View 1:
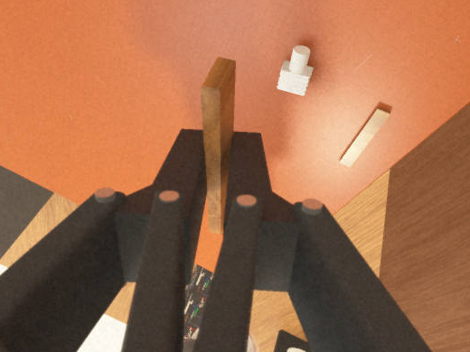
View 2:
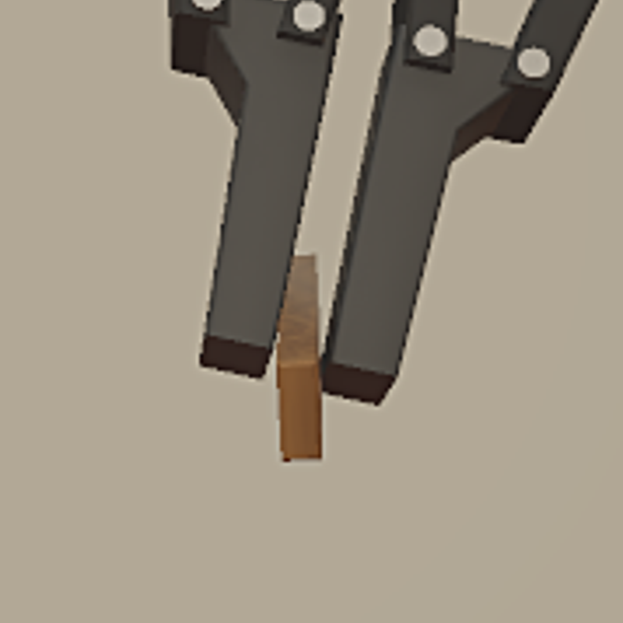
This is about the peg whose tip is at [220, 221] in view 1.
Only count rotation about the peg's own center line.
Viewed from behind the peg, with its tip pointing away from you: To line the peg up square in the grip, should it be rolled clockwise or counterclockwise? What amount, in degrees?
15° counterclockwise
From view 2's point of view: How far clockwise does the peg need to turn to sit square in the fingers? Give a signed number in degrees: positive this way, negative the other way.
+15
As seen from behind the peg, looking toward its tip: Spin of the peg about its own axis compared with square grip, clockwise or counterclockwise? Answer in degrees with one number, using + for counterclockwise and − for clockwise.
-15
